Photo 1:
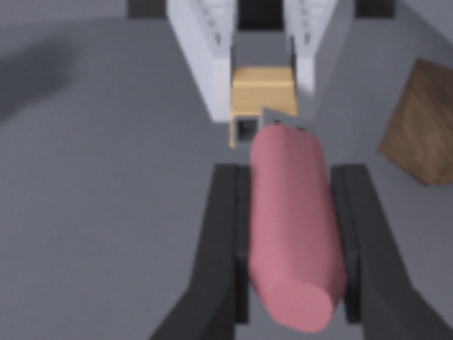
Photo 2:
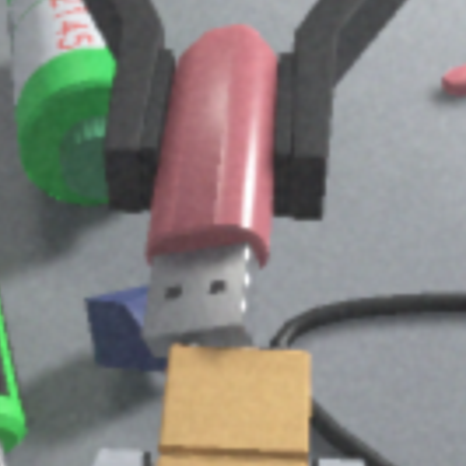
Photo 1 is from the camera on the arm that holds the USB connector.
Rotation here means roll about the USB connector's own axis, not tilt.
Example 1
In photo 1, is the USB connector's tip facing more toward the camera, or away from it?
away
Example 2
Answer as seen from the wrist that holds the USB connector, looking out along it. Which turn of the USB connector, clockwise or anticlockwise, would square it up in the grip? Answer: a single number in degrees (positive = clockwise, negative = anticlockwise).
-17
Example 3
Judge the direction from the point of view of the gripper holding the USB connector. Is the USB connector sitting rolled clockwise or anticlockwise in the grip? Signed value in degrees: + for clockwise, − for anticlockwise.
17
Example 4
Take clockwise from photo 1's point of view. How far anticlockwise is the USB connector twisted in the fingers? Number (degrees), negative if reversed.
-17
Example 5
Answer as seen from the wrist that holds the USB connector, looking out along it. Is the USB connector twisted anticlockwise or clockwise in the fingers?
clockwise
